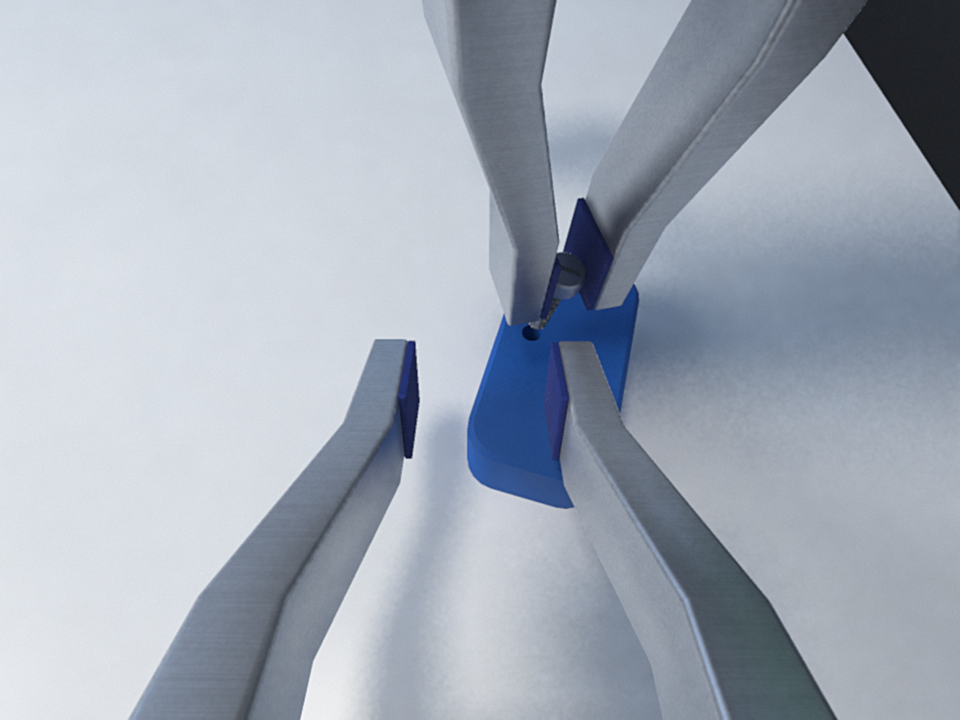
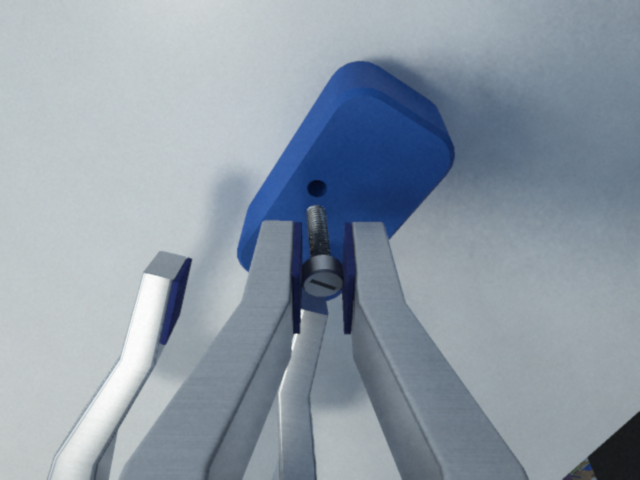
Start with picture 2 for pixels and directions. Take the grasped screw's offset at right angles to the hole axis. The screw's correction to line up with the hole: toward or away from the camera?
Toward

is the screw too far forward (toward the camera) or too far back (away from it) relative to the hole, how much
too far back, 2 mm

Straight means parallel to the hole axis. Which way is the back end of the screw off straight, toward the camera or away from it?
Away from the camera, by 9°.

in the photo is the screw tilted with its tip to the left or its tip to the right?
left

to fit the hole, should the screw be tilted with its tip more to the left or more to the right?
right

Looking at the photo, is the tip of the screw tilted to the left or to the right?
To the left.
